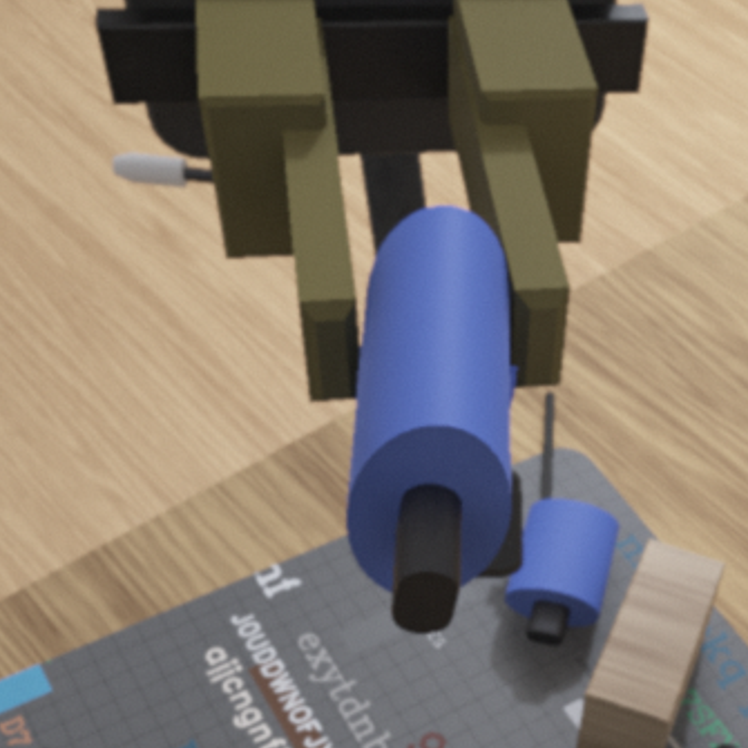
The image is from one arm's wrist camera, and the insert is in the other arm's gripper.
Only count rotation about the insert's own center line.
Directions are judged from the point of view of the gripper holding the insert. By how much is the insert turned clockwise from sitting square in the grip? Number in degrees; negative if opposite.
-8
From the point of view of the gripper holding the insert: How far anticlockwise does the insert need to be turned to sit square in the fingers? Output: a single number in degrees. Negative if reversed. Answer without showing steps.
-8
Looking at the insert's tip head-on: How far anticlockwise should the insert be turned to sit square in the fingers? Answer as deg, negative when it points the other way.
8
